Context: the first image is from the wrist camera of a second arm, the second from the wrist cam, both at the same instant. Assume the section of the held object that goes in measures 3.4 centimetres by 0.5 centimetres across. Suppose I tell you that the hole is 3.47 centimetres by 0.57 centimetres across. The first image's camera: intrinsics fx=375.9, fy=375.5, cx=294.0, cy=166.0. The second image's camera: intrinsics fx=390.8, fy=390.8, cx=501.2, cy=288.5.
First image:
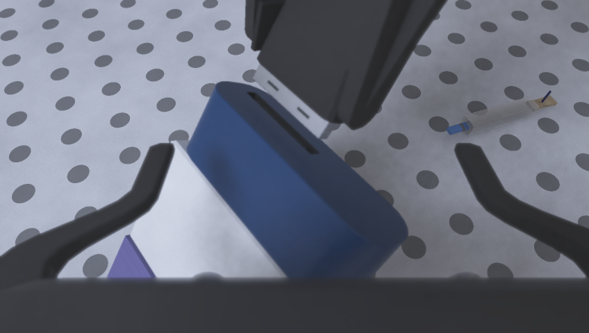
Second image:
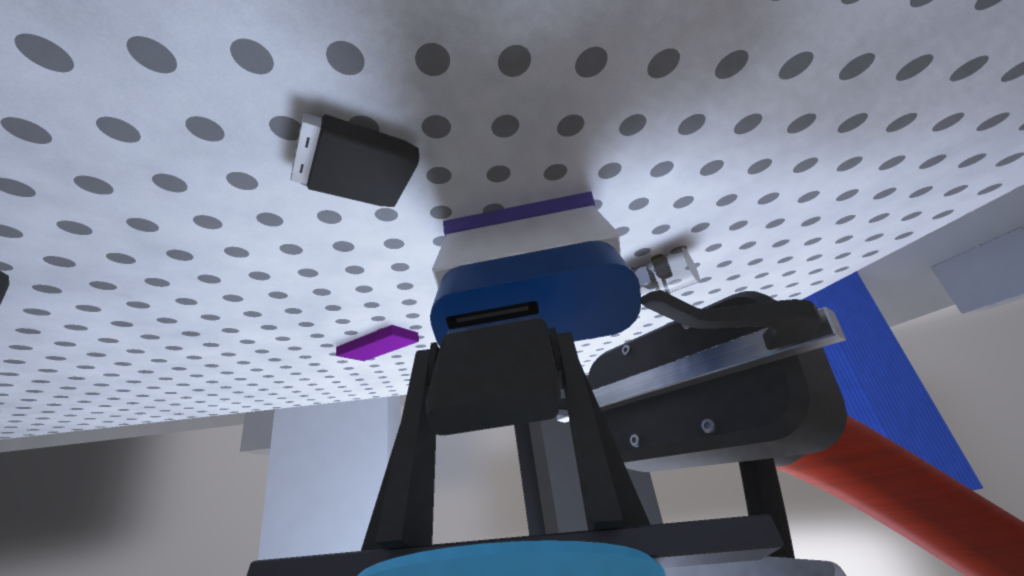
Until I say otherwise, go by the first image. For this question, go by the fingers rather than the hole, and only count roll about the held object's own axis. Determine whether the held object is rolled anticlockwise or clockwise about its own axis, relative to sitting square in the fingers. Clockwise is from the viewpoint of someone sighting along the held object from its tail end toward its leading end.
anticlockwise
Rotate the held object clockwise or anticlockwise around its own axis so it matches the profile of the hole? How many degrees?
0°
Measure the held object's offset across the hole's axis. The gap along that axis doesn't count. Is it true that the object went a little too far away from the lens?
No
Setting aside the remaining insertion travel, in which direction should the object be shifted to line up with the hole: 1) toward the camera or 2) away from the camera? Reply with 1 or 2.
2
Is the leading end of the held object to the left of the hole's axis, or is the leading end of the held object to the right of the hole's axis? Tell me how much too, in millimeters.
0.5 mm left
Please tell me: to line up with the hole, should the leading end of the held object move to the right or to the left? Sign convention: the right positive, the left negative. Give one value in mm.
0.5
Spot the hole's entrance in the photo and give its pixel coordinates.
(281, 121)
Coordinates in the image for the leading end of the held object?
(287, 107)
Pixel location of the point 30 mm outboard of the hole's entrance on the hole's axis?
(328, 40)
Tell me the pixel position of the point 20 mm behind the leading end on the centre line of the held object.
(319, 52)
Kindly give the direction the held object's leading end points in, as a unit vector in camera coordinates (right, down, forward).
[-0.49, 0.76, 0.43]
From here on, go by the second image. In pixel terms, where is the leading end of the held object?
(495, 328)
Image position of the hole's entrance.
(492, 315)
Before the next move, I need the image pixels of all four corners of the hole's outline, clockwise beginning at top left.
(445, 316), (537, 300), (539, 313), (448, 329)
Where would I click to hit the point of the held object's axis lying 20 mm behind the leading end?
(494, 361)
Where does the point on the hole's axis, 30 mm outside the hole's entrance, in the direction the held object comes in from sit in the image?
(490, 363)
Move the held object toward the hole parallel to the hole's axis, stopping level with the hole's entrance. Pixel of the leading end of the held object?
(495, 319)
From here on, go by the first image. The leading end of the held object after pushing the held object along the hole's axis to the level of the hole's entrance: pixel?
(279, 122)
